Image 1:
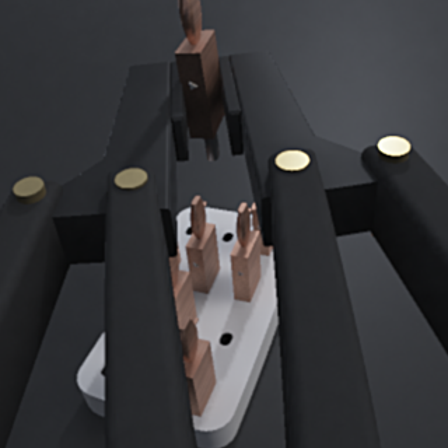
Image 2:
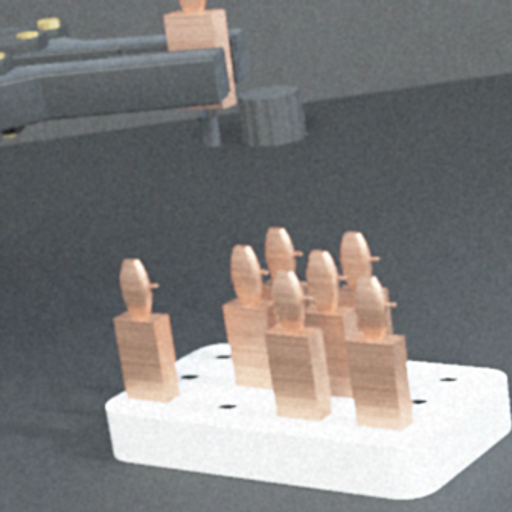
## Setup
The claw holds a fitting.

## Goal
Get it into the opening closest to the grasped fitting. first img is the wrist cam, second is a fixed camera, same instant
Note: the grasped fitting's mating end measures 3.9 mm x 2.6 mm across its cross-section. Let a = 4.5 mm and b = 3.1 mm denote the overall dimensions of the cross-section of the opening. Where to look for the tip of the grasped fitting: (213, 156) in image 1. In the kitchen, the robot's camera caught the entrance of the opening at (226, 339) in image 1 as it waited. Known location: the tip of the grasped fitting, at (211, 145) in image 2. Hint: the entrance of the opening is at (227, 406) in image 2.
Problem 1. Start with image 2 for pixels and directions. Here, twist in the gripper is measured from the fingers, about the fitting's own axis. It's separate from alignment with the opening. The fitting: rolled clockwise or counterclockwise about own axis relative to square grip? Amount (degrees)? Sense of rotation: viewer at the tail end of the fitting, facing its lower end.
Clockwise, 18 deg
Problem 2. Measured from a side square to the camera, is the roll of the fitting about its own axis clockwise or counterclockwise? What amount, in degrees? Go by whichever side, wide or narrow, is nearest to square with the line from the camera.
Unclear from this view: probably between 43 deg clockwise and 5 deg clockwise. A closer look or another angle would help.
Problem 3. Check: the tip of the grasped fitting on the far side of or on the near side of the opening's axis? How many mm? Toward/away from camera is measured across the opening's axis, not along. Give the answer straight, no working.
Near side, 3.3 mm
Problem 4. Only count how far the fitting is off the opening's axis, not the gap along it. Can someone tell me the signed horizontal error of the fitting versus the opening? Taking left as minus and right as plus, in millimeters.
+5.0 mm
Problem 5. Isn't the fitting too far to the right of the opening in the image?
Yes
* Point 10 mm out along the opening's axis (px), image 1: (223, 317)
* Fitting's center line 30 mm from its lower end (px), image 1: (193, 30)
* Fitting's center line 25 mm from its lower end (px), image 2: (195, 25)
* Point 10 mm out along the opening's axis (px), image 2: (221, 364)
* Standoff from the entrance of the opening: 59.0 mm
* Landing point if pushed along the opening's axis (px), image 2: (251, 408)
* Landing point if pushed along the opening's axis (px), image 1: (231, 323)
